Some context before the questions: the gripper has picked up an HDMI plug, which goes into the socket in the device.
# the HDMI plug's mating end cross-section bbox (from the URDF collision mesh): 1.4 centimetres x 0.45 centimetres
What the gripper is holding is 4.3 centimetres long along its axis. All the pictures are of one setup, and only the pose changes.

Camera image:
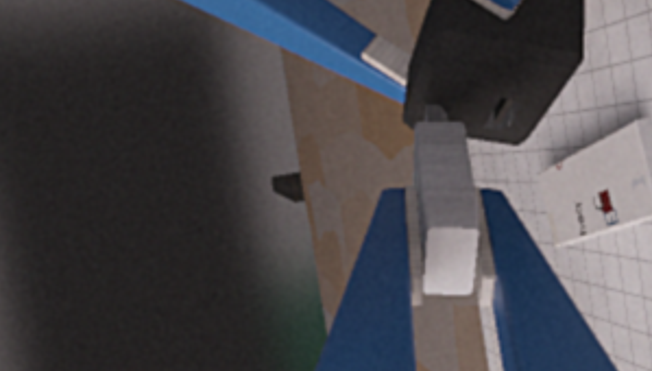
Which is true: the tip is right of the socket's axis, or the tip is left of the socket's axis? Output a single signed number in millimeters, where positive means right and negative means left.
-14.1
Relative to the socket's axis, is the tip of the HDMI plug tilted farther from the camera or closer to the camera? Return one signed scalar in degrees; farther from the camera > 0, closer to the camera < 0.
33
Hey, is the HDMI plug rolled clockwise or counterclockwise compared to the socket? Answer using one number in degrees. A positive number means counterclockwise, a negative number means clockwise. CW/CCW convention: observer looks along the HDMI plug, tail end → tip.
9
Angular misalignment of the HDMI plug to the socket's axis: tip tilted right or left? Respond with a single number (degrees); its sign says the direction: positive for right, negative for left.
-8
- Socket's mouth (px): (503, 115)
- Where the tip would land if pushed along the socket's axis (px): (436, 109)

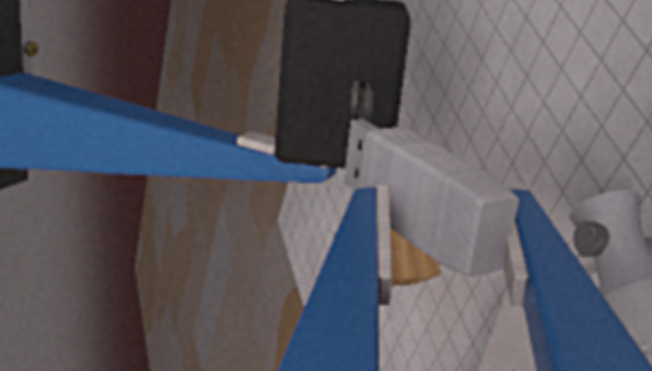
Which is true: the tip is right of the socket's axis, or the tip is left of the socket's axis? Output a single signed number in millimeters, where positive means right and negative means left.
-1.4
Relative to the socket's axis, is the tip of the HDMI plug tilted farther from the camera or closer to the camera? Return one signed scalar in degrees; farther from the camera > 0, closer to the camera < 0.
-7
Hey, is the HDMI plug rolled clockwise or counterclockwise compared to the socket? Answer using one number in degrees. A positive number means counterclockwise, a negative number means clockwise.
0
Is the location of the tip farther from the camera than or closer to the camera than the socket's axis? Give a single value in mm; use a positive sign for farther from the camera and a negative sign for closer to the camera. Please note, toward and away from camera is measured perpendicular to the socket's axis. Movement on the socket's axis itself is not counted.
0.6
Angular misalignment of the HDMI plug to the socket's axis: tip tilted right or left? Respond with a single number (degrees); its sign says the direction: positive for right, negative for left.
-32
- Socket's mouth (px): (360, 111)
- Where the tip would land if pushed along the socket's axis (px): (354, 114)

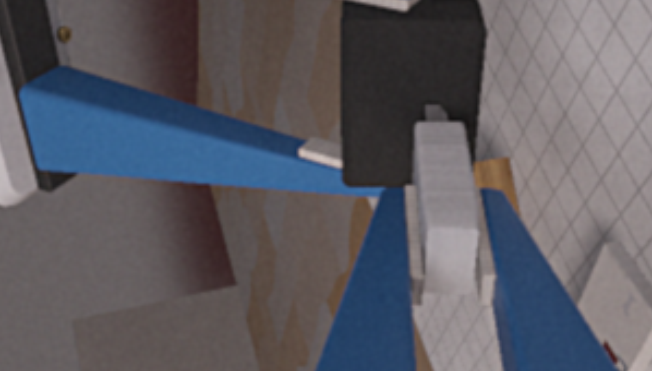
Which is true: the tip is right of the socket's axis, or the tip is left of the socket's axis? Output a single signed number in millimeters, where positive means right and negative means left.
0.0
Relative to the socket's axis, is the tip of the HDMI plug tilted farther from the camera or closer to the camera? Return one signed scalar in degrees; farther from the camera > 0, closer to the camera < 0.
0
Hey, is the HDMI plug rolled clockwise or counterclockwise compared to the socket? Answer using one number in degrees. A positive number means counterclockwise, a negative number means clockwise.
0
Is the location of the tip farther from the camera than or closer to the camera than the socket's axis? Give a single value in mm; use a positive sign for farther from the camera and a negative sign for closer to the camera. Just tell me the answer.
0.0
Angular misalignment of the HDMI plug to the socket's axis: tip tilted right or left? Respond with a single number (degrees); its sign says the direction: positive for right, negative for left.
0
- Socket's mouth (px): (434, 133)
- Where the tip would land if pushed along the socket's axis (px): (434, 133)
